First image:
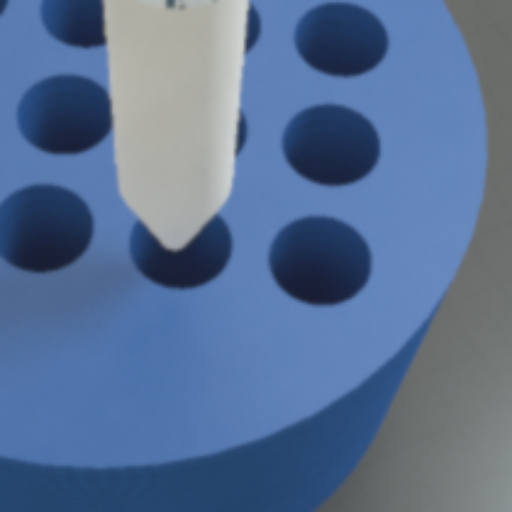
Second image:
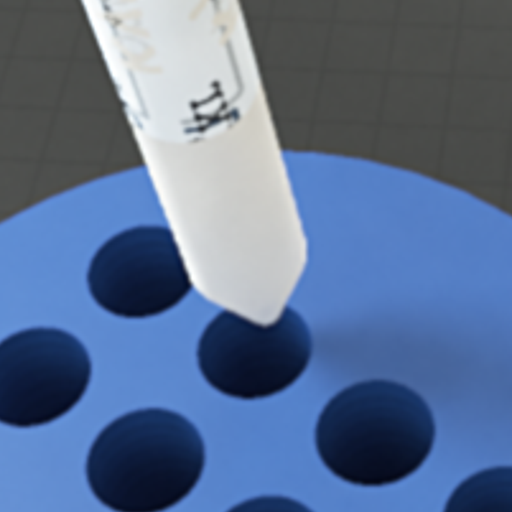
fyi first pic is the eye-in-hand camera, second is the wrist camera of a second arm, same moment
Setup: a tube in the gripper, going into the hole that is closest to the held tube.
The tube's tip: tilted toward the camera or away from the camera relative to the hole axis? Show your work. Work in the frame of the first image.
If it were straight, the tube would be seen about 33° from end-on
It's seen about 35° from end-on
Its back end leans 35 - 33 = 2° away from the camera, so its tip points toward the camera
Answer: Toward
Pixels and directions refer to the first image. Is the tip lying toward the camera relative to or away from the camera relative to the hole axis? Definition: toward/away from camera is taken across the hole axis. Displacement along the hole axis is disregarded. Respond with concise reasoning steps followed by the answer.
The first image: tip at (174, 238), hole at (180, 243)
The second image: tip at (266, 312), hole at (254, 348)
Let g be the gap along the axis, d the offset away from the first image's camera, and s the offset to the right in the first image
s ≈ -1.1 mm
In the first image it looks 0.9 mm out along the axis: 0.54 g + 0.84 d = 0.9
In the second image it looks 5.0 mm out along the axis: 0.54 g - 0.57 d + 0.62 s = 5.0
Solving: g = 6.9 mm, d = -3.4 mm
Answer: Toward
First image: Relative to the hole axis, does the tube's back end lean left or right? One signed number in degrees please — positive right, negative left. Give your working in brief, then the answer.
Tip at (174, 238)
30 mm back along its center line: (175, 115)
If it were straight, that would be at (172, 122)
The difference has a component of 2.5 px right
At about 6.99 px/mm, that's 2.5 / 6.99 = 0.4 mm
Its back end leans asin(0.4 / 30) = 1° that way, so its tip points left
Answer: +1
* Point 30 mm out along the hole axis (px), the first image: (180, 134)
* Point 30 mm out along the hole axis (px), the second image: (225, 240)
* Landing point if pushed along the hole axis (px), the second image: (272, 335)
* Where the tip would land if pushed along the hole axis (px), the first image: (174, 260)
